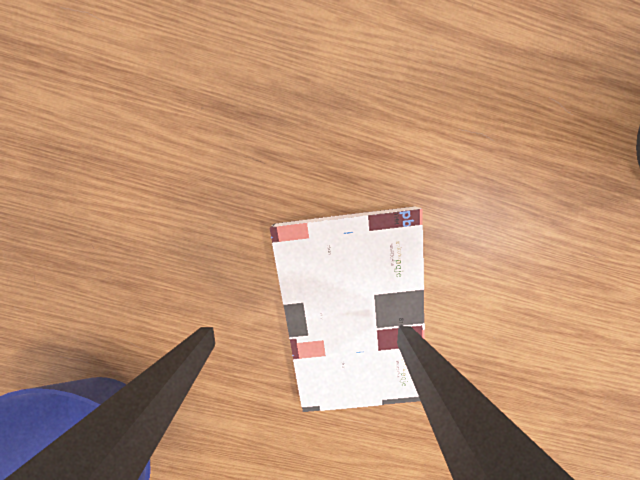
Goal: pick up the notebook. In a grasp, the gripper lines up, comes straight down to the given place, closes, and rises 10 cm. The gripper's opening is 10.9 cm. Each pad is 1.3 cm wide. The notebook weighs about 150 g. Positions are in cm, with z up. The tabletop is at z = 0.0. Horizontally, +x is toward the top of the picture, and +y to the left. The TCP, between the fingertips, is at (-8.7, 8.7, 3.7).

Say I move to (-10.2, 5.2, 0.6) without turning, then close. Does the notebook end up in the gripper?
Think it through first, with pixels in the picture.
Open fingertips: (282, 326) and (431, 326)
Their height above the table: 0.6 cm
Way in: clear.
The fingers overlap it by 0.7 cm from their tips.
Width at the pads: 9.7 cm
Once gripped, the pads press on it about 5° from head-on.
Weight: about 150 g
Center of mass: (354, 317), 0.8 cm horizontally from the middle of where it's gripped
The pads can hold that.
Answer: Yes.
